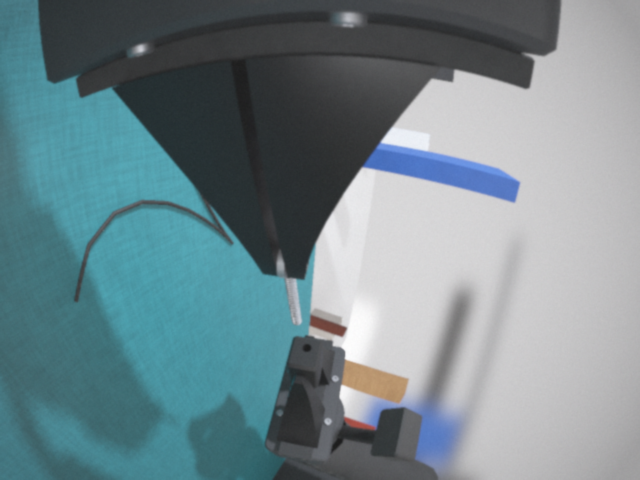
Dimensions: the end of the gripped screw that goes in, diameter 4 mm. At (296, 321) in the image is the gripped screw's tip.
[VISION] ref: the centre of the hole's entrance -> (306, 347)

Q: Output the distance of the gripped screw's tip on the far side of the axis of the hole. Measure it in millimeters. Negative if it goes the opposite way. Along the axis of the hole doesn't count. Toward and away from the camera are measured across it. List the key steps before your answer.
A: Tip at (296, 321), hole at (306, 347)
Gap along the axis ≈ 29.4 mm
Pushed straight in, it lands at (300, 353)
Its miss has a component of 5.0 px to the near side
Scale that way ≈ 1.76 px/mm
Offset = 5.0 / 1.76 = 2.8 mm
=> -2.8
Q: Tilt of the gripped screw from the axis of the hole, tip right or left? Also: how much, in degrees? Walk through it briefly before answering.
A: Tip at (296, 321)
20 mm back along its center line: (291, 290)
If it were straight, that would be at (293, 290)
The difference has a component of 1.6 px left
At about 2.85 px/mm, that's 1.6 / 2.85 = 0.6 mm
Its tail end leans asin(0.6 / 20) = 2° that way, so its tip points right
=> Right, 2 degrees
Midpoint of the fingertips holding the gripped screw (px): (285, 273)
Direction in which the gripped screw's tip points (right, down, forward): [0.02, 0.76, 0.65]
